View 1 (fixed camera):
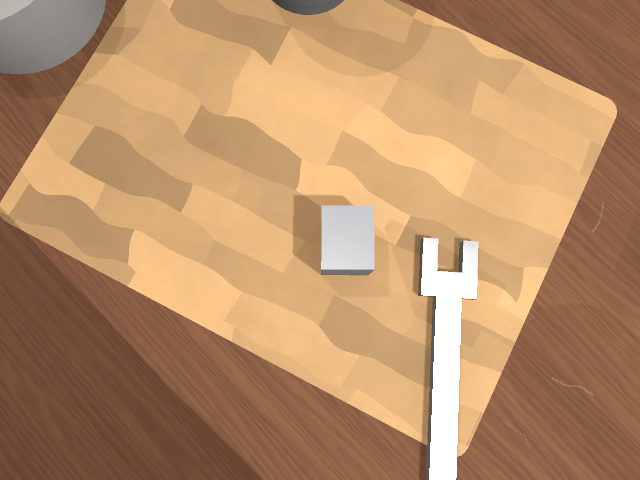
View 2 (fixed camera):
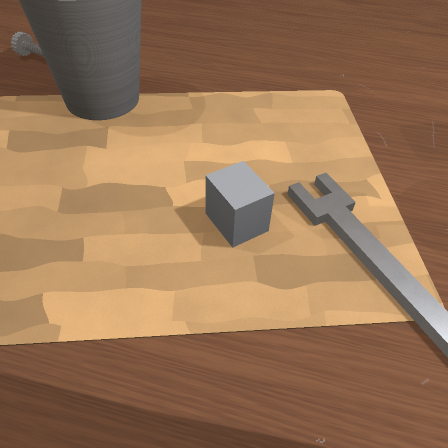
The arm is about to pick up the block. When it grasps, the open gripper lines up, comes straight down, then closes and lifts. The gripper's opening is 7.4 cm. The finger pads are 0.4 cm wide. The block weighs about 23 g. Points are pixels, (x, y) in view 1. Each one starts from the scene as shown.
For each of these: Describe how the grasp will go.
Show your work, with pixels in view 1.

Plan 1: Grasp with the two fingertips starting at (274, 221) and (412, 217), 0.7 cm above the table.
Way in: clear.
The fingers overlap it by 2.4 cm from their tips.
Width at the pads: 2.5 cm
Once gripped, the pads press on it head-on.
Weight: about 23 g
Center of mass: (346, 242), 1.5 cm horizontally from the middle of where it's gripped
The pads can hold that.
Answer: It's held firmly, and lifts cleanly.

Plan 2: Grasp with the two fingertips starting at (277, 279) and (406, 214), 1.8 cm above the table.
Way in: clear.
The fingers overlap it by 1.4 cm from their tips.
Width at the pads: 3.2 cm
Once gripped, the pads press on it about 15° from head-on.
Weight: about 23 g
Center of mass: (346, 242), 0.2 cm horizontally from the middle of where it's gripped
The pads can hold that.
Answer: It's held firmly, and lifts cleanly.
